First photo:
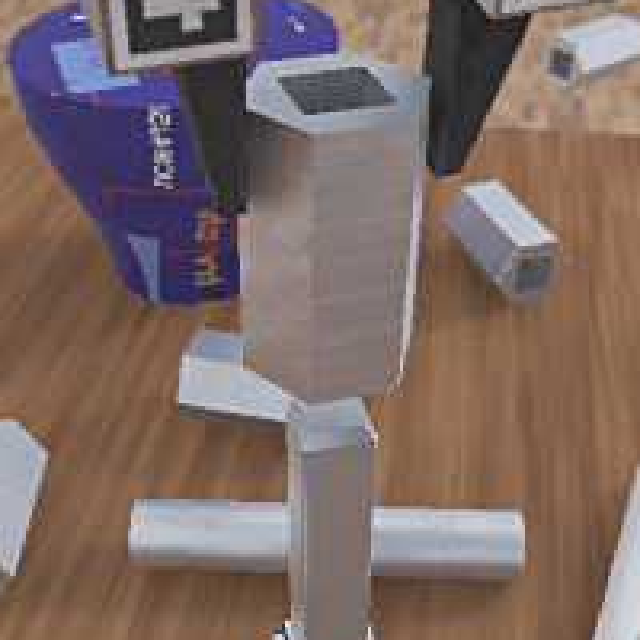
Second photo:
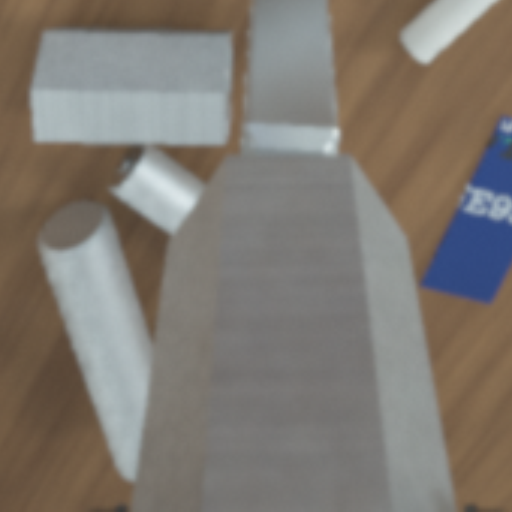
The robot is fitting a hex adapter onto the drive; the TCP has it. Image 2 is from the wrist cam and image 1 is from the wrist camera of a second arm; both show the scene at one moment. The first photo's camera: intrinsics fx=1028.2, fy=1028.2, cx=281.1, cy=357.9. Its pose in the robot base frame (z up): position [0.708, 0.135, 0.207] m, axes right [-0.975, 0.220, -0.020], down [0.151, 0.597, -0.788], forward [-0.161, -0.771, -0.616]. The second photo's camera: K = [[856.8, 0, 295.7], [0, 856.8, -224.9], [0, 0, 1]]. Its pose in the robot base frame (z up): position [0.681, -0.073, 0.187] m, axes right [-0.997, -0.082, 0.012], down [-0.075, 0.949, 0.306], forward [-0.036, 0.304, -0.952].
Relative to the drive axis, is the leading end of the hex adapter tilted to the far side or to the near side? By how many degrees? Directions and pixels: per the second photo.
0°
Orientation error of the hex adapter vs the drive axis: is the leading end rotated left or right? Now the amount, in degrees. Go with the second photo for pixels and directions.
1° left
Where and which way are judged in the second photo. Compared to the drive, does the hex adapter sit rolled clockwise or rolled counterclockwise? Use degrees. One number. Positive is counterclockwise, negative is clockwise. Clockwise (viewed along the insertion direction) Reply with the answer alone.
4
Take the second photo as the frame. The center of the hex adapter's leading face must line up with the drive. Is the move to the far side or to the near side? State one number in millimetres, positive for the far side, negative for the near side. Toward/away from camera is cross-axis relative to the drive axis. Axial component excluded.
2
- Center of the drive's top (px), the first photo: (331, 411)
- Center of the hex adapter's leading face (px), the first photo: (328, 352)
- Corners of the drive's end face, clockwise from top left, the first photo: (292, 396), (353, 387), (370, 427), (307, 437)
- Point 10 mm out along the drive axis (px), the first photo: (331, 364)
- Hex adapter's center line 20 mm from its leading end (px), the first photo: (331, 244)
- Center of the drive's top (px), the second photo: (287, 176)
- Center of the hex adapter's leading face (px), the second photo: (287, 237)
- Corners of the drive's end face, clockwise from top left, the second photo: (250, 141), (331, 146), (323, 210), (245, 205)
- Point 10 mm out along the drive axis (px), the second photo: (288, 238)
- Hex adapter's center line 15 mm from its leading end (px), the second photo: (290, 357)
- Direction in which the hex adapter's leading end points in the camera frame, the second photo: [-0.03, -0.30, 0.95]
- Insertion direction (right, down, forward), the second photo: [-0.01, -0.31, 0.95]
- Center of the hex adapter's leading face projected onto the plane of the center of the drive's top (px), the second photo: (287, 166)
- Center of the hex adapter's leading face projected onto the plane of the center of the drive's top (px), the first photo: (327, 405)
